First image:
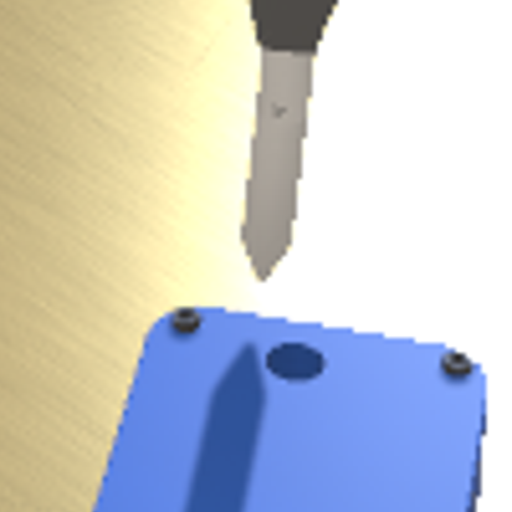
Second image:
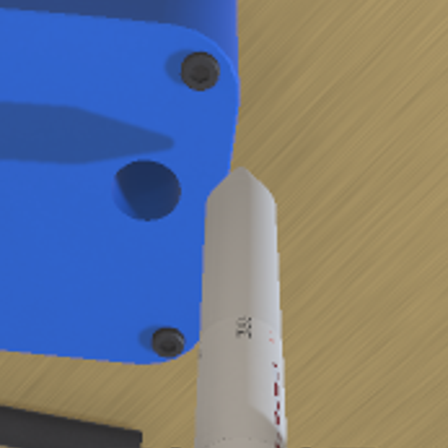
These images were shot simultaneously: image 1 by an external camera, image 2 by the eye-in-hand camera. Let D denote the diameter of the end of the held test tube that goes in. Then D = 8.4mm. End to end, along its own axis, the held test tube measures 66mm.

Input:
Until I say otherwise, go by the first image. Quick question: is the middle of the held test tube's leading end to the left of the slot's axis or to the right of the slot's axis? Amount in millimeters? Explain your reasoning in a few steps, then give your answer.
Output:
Tip at (261, 277), slot at (295, 362)
Gap along the axis ≈ 6.1 mm
Pushed straight in, it lands at (259, 308)
Its miss has a component of 38.4 px to the left
Scale that way ≈ 6.33 px/mm
Offset = 38.4 / 6.33 = 6.1 mm
Answer: 6.1 mm left
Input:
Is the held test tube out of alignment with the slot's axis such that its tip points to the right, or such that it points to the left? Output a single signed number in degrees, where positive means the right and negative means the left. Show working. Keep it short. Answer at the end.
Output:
Tip at (261, 277)
30 mm back along its center line: (281, 120)
If it were straight, that would be at (271, 118)
The difference has a component of 10.1 px to the right
At about 6.4 px/mm, that's 10.1 / 6.4 = 1.6 mm
Its rear end leans asin(1.6 / 30) = 3° that way, so its tip points to the left
Answer: -3
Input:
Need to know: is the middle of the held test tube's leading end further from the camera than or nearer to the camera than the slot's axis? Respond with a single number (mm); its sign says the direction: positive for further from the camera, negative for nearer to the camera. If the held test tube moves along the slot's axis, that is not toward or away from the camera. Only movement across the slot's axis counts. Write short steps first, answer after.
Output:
The first image: tip at (261, 277), slot at (295, 362)
The second image: tip at (240, 174), slot at (145, 191)
Let g be the gap along the axis, d the offset away from the first image's camera, and s the offset to the right in the first image
s ≈ -6.1 mm
In the first image it looks 12.5 mm out along the axis: 0.79 g + 0.61 d = 12.5
In the second image it looks 11.6 mm across the axis (right is positive): 0.99 d + 0.14 s = 11.6
Solving: g = 6.1 mm, d = 12.6 mm
Answer: 12.6
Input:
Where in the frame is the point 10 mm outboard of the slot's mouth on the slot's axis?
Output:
(298, 309)
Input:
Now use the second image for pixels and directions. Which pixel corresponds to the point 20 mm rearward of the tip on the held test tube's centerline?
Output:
(240, 272)
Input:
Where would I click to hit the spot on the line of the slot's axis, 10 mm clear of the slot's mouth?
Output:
(141, 231)
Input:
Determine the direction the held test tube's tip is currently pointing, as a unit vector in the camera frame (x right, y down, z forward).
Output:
[0.00, -0.61, 0.79]
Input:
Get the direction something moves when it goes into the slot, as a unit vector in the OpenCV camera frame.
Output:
[-0.01, -0.57, 0.82]
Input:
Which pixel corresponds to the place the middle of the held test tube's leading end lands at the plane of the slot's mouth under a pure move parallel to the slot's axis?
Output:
(239, 150)
